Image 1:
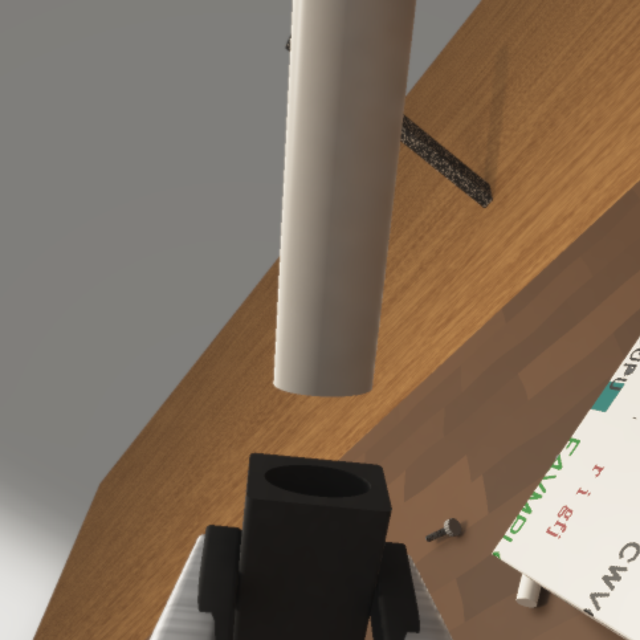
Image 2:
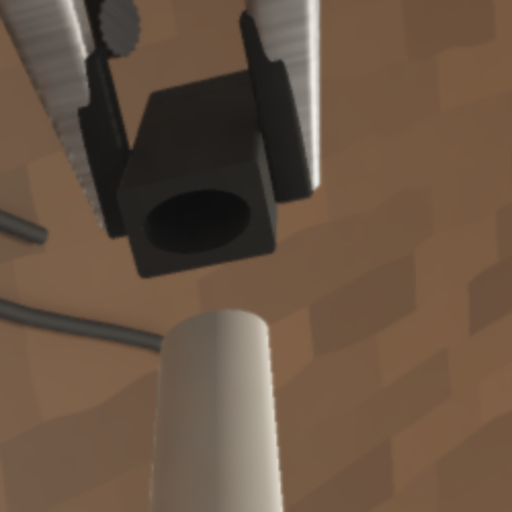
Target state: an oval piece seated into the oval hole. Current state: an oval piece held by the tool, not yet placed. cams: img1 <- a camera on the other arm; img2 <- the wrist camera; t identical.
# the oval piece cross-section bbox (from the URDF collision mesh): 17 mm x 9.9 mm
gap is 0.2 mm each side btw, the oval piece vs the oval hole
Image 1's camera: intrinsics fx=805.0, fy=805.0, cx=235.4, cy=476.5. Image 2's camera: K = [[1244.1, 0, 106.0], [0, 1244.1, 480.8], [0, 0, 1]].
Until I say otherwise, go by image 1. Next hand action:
Tilt the oval piece's back end 3 deg right, pivoting on its tip. Move the oval piece 1.4 mm right and 15.7 mm closer to the camera. Then guide it straight in.
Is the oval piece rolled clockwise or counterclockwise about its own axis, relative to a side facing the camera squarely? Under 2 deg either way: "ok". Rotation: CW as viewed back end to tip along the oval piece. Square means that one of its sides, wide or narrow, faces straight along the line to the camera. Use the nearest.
counterclockwise
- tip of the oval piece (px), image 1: (323, 385)
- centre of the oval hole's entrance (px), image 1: (317, 480)
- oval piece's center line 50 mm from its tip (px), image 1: (349, 60)
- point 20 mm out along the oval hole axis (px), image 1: (335, 365)
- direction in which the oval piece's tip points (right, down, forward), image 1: [-0.02, 0.88, 0.48]
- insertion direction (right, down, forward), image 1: [-0.08, 0.87, 0.49]
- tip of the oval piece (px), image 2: (213, 339)
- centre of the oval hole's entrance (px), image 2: (196, 222)
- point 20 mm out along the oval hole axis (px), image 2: (187, 275)
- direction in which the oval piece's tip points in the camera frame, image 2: [0.07, -0.55, 0.83]
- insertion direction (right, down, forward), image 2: [0.13, -0.56, 0.82]
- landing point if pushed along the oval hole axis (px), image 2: (217, 311)
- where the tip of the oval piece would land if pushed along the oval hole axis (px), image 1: (315, 437)
